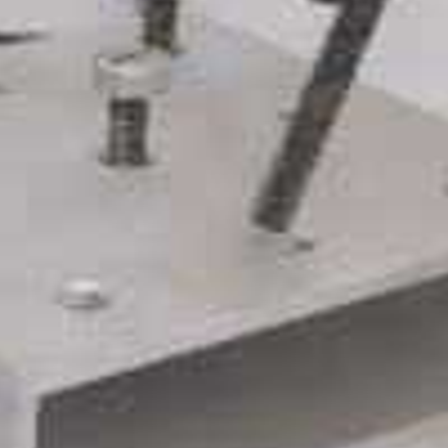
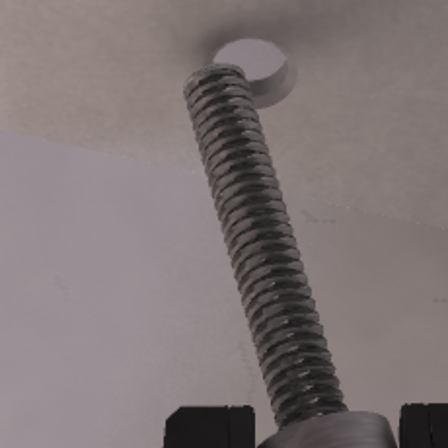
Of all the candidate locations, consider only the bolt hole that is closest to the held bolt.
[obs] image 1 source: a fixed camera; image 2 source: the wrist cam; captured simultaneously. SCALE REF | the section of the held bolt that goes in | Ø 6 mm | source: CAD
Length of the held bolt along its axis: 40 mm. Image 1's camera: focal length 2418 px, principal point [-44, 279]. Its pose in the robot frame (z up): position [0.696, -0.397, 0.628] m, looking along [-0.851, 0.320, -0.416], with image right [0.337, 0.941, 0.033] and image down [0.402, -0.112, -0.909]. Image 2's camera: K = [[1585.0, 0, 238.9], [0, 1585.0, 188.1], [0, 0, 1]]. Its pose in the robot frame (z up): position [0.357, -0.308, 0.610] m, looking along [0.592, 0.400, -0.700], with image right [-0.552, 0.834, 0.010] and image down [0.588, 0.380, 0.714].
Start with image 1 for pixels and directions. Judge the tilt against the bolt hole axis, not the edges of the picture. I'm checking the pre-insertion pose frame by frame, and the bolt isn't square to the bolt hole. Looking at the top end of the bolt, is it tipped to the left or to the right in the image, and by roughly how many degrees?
To the right, about 17.2°
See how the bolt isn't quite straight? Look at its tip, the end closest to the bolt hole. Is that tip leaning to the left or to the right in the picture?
Left
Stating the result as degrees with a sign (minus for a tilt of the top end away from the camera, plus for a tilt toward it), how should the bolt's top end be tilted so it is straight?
+6.3°
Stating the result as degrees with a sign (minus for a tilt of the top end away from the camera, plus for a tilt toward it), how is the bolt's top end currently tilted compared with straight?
-6.3°
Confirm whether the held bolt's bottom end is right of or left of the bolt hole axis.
Left
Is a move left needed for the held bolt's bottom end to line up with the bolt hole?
No
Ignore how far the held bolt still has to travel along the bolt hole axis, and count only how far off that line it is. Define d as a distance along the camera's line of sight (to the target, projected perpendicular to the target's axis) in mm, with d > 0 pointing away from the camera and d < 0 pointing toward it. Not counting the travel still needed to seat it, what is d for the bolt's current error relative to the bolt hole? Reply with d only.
-2.2
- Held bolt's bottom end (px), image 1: [266, 226]
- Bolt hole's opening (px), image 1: [286, 239]
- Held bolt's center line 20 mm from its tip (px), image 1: [325, 88]
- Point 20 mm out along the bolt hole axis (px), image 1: [300, 97]
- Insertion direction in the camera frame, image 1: [-0.03, 0.91, 0.42]
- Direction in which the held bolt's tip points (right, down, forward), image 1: [-0.34, 0.88, 0.34]
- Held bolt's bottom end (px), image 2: [213, 81]
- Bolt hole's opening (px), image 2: [249, 74]
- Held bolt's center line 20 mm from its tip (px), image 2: [269, 271]
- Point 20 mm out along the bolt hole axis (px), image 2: [253, 235]
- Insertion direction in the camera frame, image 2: [-0.01, -0.71, 0.70]
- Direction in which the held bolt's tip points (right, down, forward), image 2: [-0.24, -0.83, 0.51]
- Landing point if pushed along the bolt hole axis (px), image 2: [213, 63]
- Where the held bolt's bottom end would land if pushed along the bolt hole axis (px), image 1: [264, 244]
